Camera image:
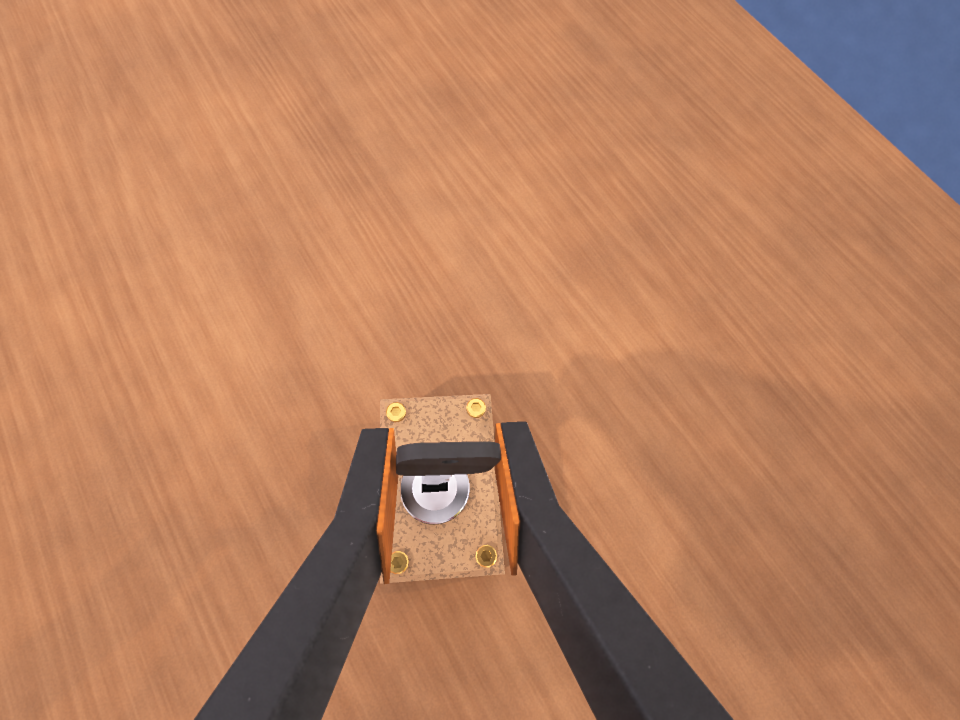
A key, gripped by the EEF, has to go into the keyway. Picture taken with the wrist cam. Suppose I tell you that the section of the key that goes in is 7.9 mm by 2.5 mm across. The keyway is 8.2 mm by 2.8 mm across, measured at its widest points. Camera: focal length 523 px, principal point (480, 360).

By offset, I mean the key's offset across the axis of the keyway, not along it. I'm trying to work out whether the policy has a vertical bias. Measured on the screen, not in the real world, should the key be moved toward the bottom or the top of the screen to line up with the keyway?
Bottom
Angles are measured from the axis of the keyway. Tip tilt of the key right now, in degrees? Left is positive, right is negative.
+7°
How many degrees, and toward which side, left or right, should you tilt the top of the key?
7 degrees, left
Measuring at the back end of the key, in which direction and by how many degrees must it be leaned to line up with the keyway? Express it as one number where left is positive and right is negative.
+7°
